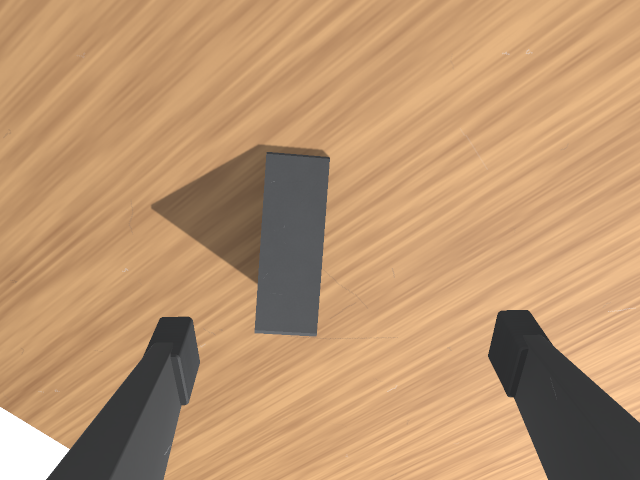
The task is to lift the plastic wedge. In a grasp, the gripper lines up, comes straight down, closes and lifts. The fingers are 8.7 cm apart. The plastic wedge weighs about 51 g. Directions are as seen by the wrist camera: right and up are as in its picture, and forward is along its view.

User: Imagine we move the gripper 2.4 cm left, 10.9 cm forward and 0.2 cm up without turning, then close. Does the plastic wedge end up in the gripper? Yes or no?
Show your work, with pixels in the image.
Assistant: Open fingertips: (207, 291) and (371, 288)
Their height above the table: 2.0 cm
Way in: clear.
The fingers overlap it by 2.0 cm from their tips.
Width at the pads: 3.2 cm
Once gripped, the pads press on it about 5° from head-on.
Weight: about 51 g
Center of mass: (290, 258), 1.6 cm horizontally from the middle of where it's gripped
The pads can hold that.
Answer: Yes
